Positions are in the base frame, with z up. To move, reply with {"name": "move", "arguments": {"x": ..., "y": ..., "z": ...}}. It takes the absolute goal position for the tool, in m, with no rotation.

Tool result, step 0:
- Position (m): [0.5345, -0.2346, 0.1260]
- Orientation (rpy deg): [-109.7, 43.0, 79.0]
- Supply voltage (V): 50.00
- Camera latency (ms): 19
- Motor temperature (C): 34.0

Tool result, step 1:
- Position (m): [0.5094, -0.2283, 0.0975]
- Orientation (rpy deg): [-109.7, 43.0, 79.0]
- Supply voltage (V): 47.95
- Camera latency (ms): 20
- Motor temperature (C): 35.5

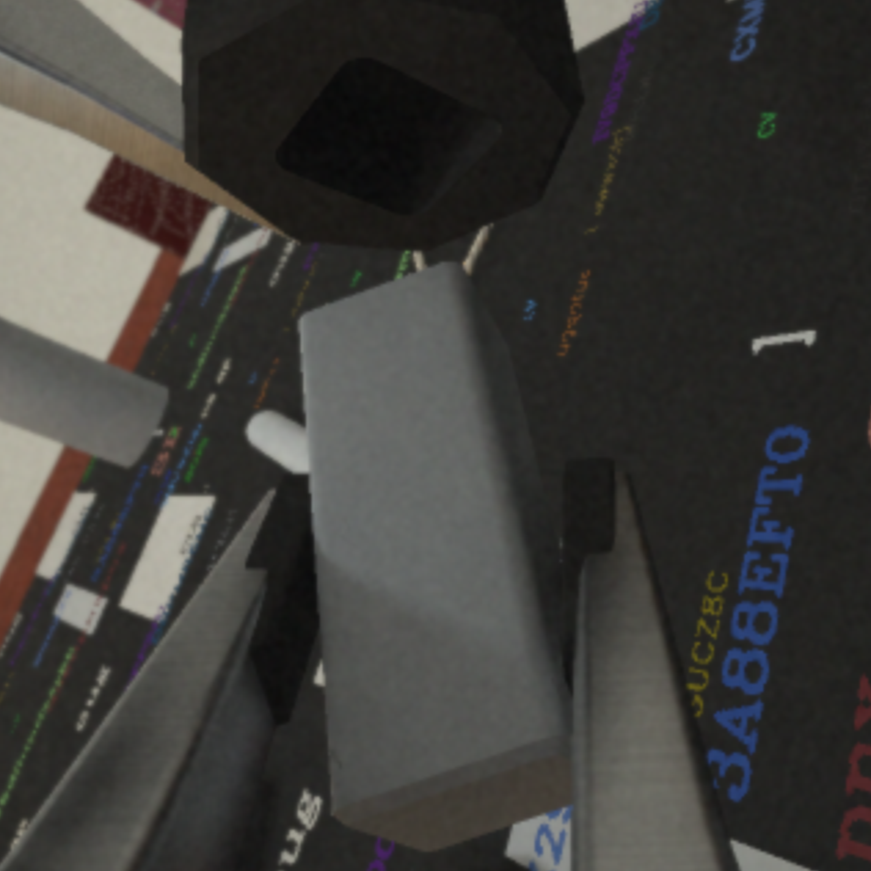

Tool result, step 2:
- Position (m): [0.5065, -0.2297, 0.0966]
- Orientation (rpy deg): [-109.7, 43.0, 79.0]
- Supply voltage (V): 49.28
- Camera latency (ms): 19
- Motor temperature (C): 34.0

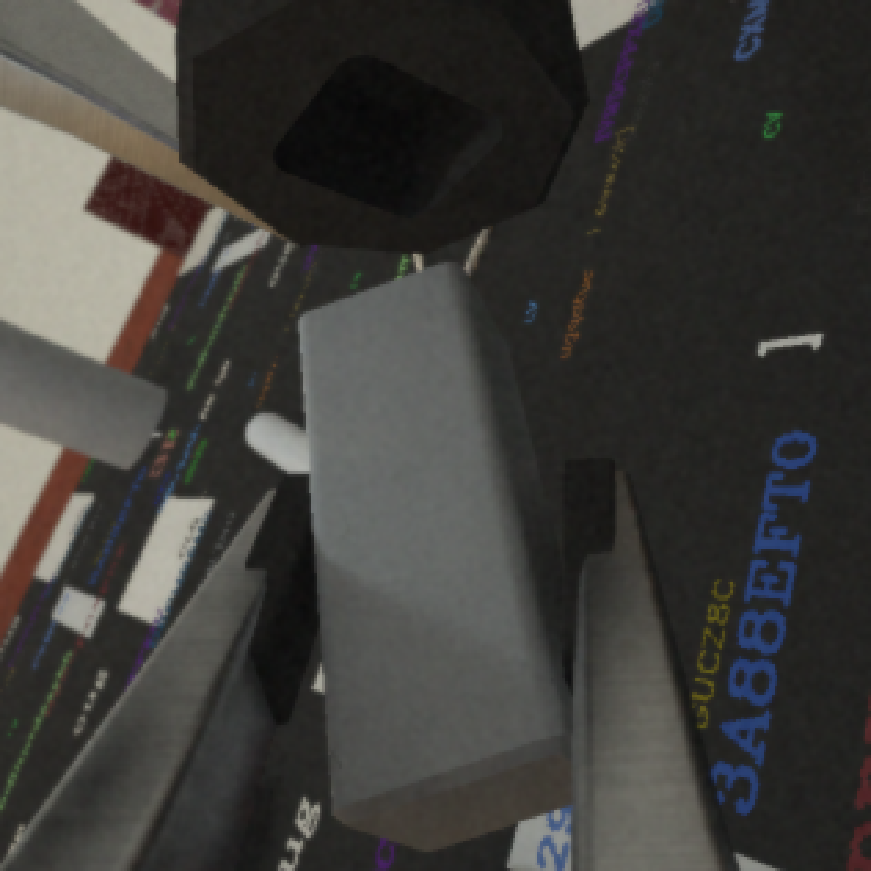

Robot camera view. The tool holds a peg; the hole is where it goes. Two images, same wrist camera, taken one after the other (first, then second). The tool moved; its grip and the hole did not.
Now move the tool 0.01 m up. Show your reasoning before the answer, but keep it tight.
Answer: Now at [0.5065, -0.2297, 0.0966]
Move by [0.0000, 0.0000, 0.0100]
x: 0.5065 + 0.0000 = 0.5065
y: -0.2297 + 0.0000 = -0.2297
z: 0.0966 + 0.0100 = 0.1066
Final answer: {"name": "move", "arguments": {"x": 0.5065, "y": -0.2297, "z": 0.1066}}
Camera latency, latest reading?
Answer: 19 ms
